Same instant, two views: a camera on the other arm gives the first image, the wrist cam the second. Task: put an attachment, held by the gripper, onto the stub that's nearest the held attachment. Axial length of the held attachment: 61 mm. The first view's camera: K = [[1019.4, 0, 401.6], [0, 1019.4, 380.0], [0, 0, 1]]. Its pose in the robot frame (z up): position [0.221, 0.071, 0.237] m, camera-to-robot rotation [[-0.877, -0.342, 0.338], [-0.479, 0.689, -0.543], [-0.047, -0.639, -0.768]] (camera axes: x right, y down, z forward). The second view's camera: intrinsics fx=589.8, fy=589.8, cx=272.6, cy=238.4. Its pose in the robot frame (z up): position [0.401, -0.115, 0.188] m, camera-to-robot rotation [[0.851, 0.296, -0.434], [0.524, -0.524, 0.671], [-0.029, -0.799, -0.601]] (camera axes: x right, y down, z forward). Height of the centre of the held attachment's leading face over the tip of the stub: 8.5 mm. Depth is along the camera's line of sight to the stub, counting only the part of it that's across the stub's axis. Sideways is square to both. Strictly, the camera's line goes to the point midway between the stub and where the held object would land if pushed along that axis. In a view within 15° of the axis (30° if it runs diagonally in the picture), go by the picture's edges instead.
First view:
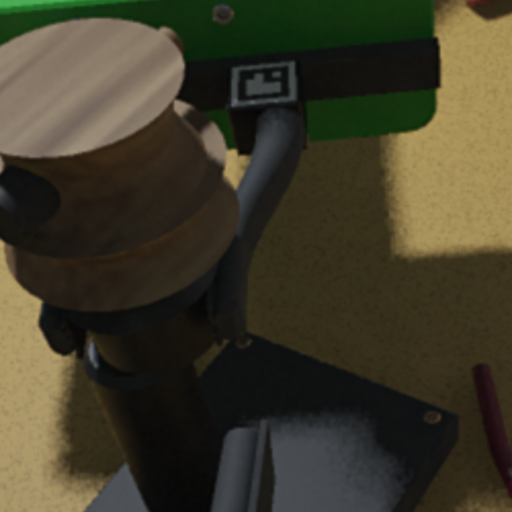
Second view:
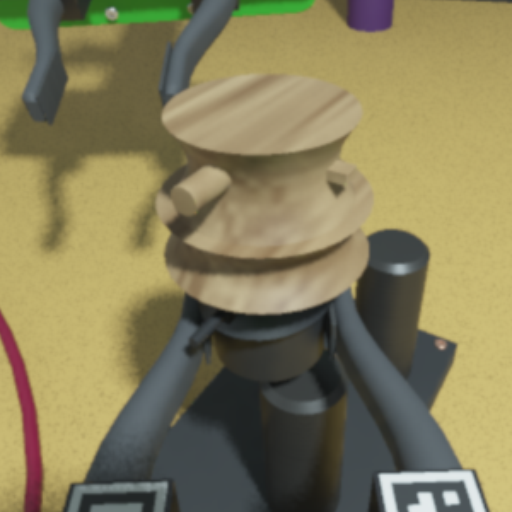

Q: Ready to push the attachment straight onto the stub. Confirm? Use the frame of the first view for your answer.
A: No. Move the attachment 6.9 mm left and 5.7 mm away from the camera. Then push it straight on.
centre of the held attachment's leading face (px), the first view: (160, 325)
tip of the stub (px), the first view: (132, 344)
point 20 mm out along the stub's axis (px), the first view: (108, 279)
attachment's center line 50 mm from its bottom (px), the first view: (90, 136)
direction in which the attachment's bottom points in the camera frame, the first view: [0.06, 0.62, 0.79]
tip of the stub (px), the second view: (303, 371)
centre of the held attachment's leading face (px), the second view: (269, 339)
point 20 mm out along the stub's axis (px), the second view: (303, 314)
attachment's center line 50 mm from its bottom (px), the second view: (263, 160)
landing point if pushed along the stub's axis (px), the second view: (270, 362)
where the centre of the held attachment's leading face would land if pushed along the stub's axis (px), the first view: (169, 351)
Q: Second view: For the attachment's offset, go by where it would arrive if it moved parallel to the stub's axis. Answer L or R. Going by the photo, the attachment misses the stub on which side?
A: L
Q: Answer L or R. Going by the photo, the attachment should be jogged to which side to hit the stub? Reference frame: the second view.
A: R
